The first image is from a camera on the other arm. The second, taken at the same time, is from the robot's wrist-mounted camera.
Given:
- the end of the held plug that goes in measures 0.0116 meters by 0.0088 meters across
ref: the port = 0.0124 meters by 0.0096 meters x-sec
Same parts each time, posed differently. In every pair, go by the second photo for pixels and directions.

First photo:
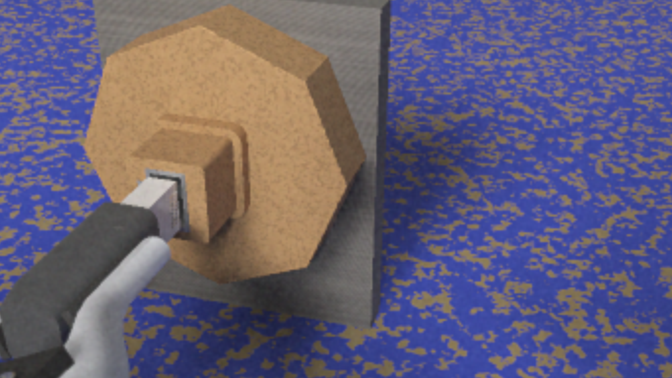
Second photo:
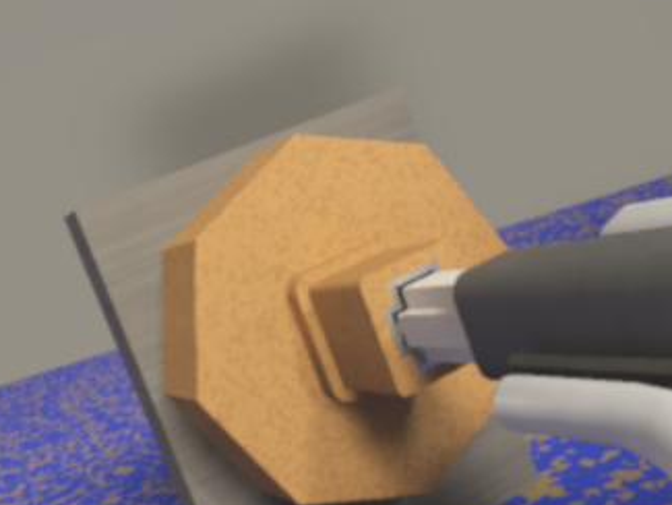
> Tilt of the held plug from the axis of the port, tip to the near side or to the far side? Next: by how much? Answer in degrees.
0°
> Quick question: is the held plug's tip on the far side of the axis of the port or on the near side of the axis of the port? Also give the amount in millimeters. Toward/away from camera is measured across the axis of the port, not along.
near side, 0.2 mm
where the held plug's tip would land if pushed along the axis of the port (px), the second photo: (427, 316)

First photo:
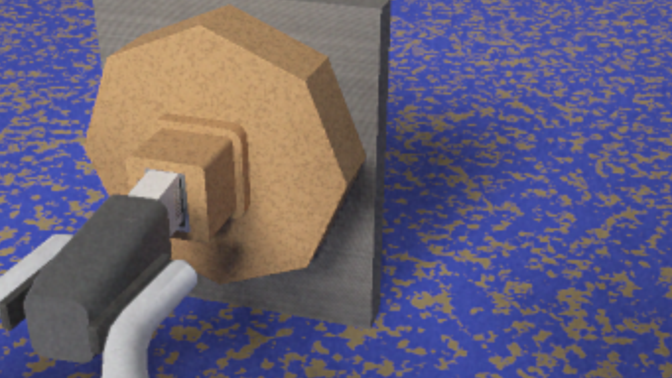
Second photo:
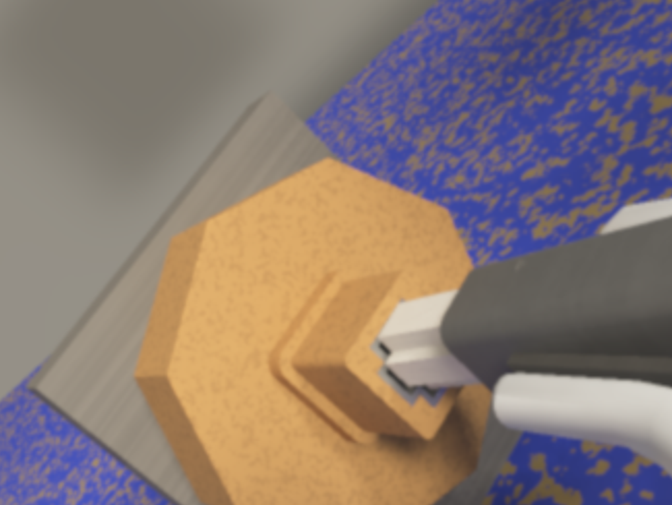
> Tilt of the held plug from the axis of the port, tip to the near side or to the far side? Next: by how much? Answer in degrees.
near side, 3°
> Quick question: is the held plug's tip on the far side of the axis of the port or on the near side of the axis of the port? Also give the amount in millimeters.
near side, 1.2 mm
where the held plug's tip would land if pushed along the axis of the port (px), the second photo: (411, 346)

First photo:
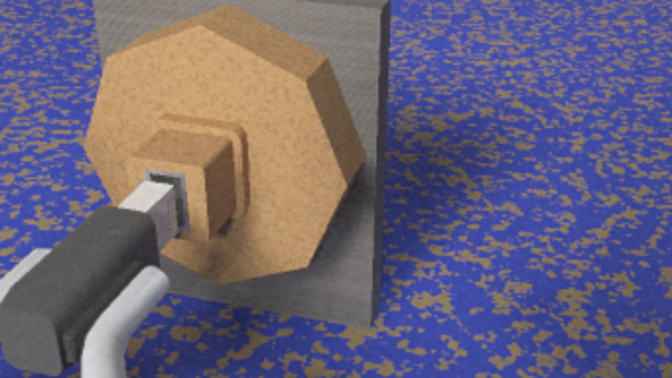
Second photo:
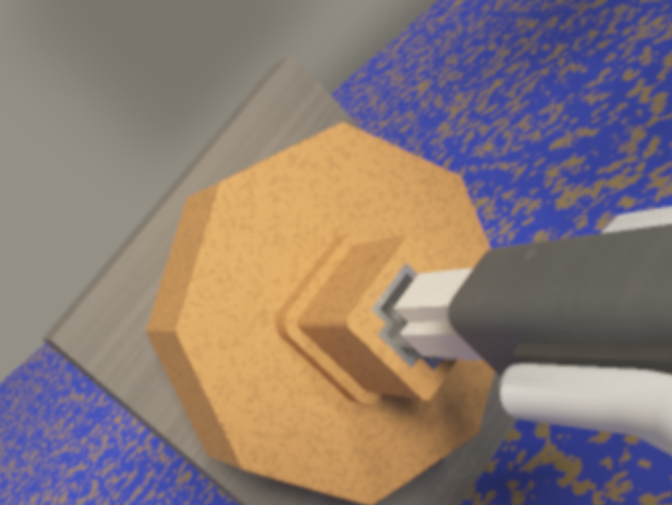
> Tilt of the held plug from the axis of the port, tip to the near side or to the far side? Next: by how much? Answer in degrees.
0°
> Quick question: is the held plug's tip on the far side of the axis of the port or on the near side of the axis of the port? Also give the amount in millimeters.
0.0 mm
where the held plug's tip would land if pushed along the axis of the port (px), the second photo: (419, 316)

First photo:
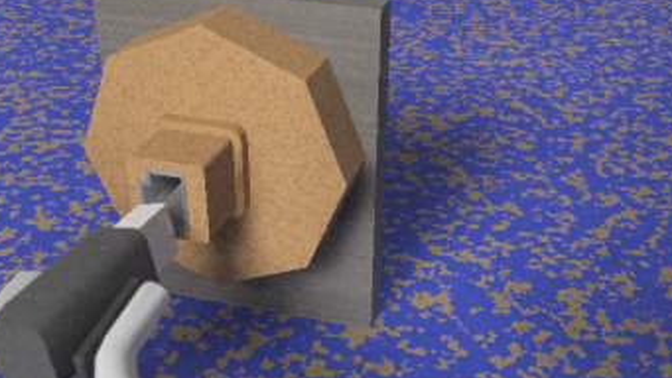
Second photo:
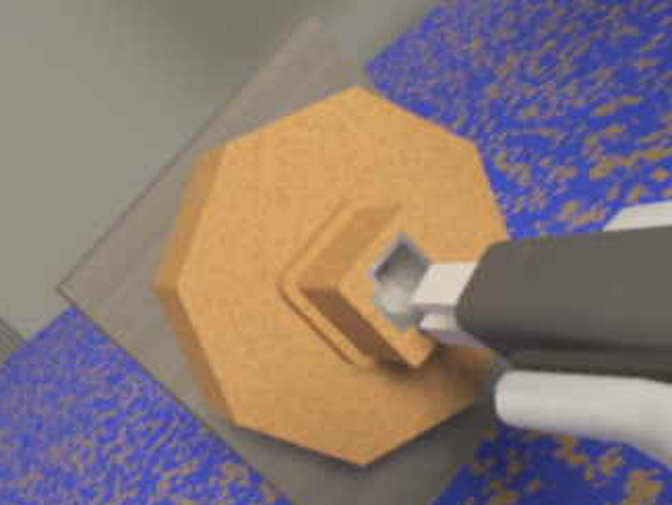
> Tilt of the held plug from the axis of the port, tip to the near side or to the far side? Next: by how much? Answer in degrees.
far side, 2°
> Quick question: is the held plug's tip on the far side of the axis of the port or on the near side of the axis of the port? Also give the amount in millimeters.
far side, 3.3 mm
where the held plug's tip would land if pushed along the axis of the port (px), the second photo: (430, 302)

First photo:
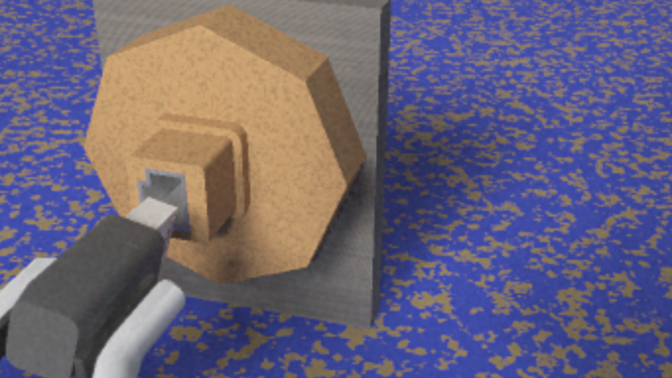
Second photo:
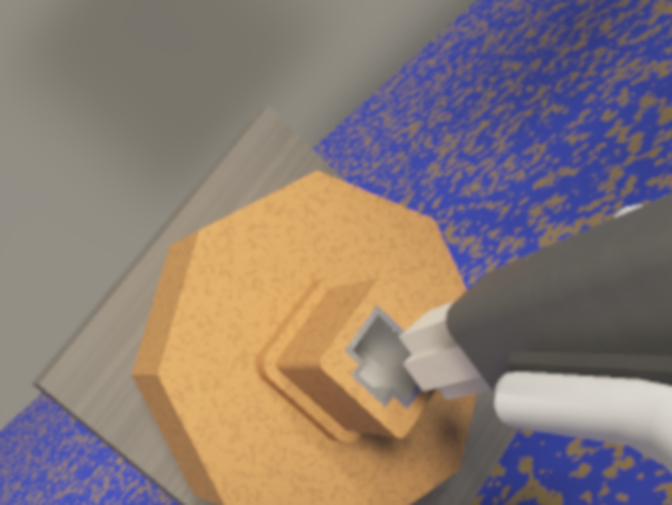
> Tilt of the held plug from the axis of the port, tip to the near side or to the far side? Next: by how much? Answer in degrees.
far side, 2°
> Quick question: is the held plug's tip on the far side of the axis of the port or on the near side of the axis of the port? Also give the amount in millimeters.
far side, 2.2 mm
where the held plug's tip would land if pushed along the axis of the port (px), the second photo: (404, 356)

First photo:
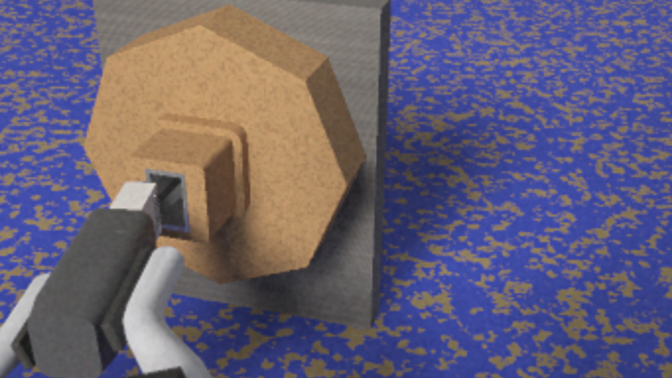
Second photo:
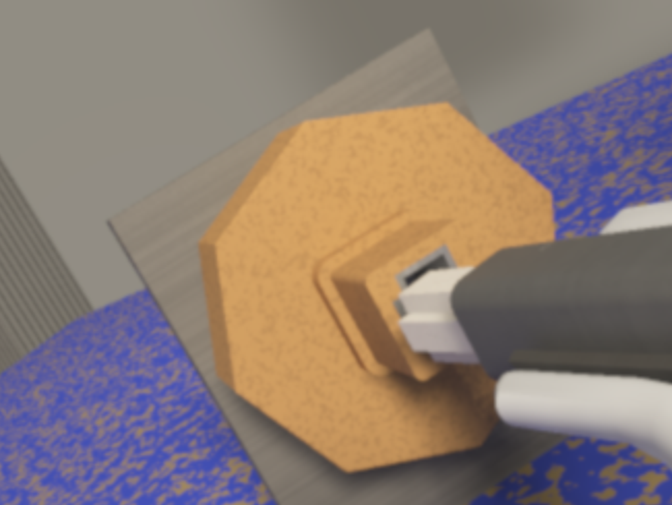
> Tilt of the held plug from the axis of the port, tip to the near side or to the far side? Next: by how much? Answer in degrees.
near side, 9°
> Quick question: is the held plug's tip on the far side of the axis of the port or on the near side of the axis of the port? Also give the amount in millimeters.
near side, 2.8 mm
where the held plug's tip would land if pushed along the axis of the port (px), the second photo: (420, 314)
